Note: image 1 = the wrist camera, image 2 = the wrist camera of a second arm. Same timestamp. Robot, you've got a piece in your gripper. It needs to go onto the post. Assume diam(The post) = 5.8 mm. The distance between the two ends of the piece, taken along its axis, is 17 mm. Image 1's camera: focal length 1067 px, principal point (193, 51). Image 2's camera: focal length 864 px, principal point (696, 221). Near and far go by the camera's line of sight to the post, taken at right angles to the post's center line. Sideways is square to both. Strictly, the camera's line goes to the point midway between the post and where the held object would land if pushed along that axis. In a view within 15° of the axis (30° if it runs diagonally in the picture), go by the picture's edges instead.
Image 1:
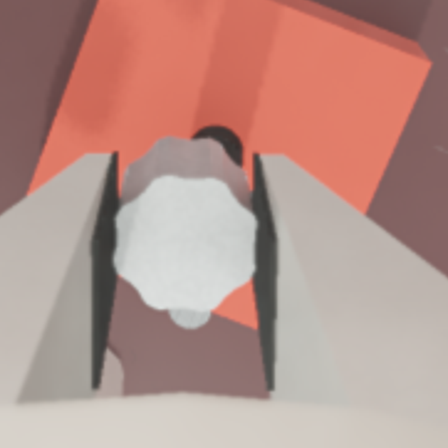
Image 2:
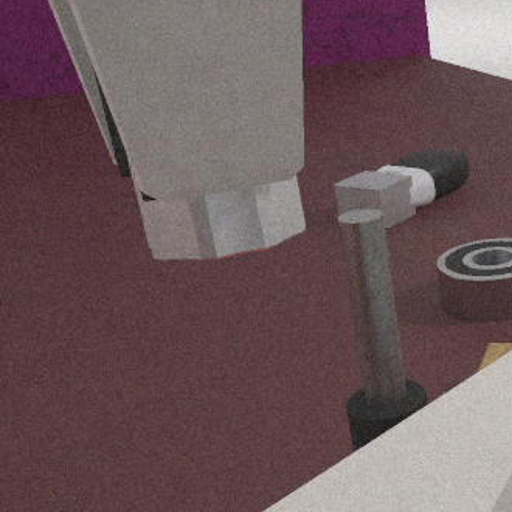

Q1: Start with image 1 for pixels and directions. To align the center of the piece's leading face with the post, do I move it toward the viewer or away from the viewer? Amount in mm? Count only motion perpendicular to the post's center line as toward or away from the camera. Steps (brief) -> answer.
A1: Image 1: leading end at (184, 196), post at (189, 308)
Image 2: leading end at (230, 239), post at (360, 215)
Let g be the gap along the axis, d the offset away from image 1's camera, and s the offset to the right in image 1
s ≈ -3.5 mm
In image 1 it looks -14.1 mm out along the axis: 0.43 g + 0.9 d + 0.02 s = -14.1
In image 2 it looks -1.0 mm out along the axis: 0.95 g + 0.04 d + 0.31 s = -1.0
Solving: g = 0.8 mm, d = -16.0 mm
=> Away, 16.0 mm
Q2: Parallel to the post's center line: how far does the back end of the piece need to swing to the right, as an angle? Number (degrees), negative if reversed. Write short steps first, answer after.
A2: Leading end at (184, 196)
10 mm back along its center line: (185, 223)
If it were straight, that would be at (178, 223)
The difference has a component of 6.5 px to the right
At about 8.08 px/mm, that's 6.5 / 8.08 = 0.8 mm
Its back end leans asin(0.8 / 10) = 5° that way, so its leading end points to the left
=> -5
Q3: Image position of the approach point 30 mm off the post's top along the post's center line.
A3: (170, 427)
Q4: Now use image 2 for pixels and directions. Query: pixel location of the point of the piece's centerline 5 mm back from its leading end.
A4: (221, 200)
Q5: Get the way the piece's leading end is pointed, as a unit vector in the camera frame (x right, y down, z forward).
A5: [0.06, 0.96, 0.28]
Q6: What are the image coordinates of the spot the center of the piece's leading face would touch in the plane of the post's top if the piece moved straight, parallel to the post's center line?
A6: (231, 245)
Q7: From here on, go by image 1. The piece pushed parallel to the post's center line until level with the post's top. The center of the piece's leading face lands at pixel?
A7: (185, 194)
